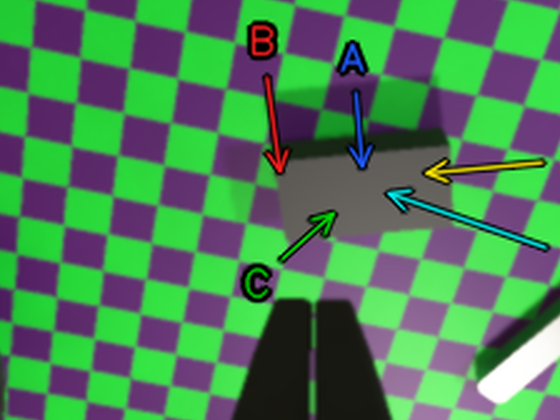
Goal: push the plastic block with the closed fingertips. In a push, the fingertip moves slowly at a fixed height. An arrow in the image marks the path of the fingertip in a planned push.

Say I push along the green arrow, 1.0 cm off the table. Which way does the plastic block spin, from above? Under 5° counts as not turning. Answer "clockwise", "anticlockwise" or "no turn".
clockwise
